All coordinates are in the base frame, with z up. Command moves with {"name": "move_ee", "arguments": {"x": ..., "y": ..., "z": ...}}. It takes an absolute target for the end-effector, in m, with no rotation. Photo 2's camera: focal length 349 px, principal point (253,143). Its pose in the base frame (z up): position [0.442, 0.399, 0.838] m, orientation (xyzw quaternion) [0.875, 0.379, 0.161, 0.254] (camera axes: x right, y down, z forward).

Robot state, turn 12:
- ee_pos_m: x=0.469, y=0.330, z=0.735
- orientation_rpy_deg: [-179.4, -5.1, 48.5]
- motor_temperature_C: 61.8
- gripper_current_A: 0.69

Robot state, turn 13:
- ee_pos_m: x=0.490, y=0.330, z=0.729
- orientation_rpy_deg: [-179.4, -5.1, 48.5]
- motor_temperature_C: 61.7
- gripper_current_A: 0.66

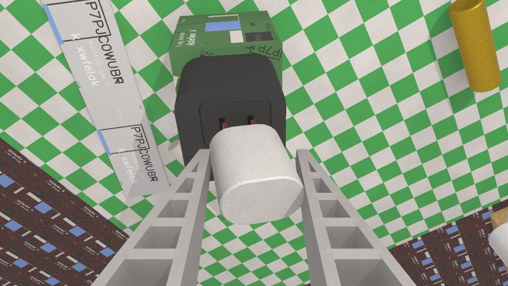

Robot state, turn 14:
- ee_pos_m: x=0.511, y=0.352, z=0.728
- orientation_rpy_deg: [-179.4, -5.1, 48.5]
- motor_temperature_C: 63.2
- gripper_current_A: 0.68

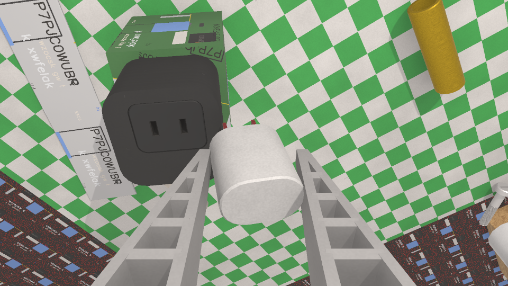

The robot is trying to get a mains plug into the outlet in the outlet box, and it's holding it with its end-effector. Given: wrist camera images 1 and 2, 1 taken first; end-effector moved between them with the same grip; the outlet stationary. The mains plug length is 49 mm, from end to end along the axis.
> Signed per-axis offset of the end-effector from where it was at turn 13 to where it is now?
x=0.021, y=0.022, z=-0.001
